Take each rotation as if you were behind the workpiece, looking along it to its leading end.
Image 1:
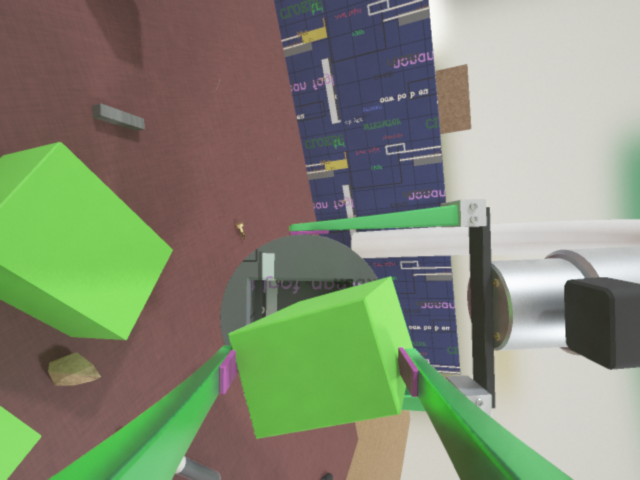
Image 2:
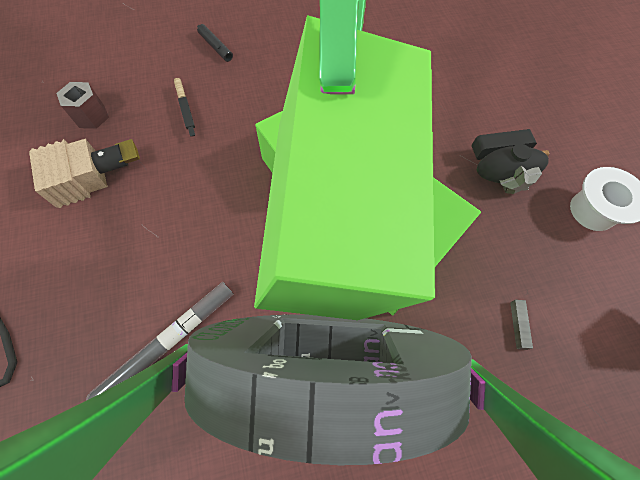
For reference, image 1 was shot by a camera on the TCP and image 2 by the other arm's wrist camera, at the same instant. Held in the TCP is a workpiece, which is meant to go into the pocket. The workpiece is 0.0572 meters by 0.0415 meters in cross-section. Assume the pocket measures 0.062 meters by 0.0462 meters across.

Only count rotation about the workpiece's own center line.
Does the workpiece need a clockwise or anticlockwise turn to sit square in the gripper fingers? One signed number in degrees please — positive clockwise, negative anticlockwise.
18.0
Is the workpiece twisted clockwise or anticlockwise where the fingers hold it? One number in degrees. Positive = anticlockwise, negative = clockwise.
18.0
